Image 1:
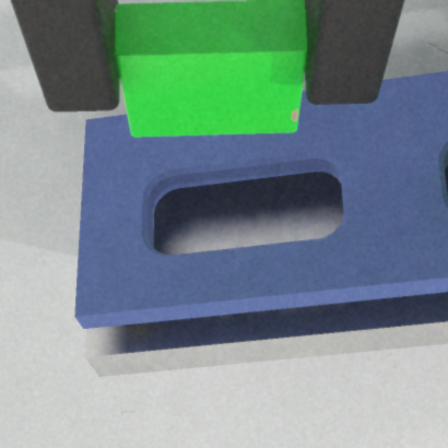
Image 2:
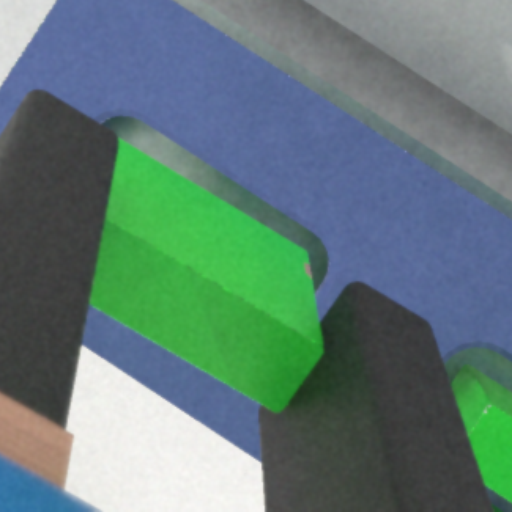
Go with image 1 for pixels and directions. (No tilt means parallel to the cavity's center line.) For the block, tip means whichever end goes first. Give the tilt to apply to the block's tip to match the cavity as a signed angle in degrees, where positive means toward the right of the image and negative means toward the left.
+8°

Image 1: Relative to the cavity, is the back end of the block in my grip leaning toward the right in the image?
Yes

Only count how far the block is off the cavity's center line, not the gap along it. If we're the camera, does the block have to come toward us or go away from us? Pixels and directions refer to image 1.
toward us

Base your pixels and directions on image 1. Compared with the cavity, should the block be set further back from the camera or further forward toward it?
Further forward

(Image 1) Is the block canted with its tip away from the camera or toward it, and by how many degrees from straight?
Tip away from the camera, 13°

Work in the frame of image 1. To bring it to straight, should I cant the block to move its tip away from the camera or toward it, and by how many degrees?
Tip toward the camera, 13°

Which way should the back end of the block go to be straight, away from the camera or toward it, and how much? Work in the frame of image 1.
Away from the camera, 13 degrees.
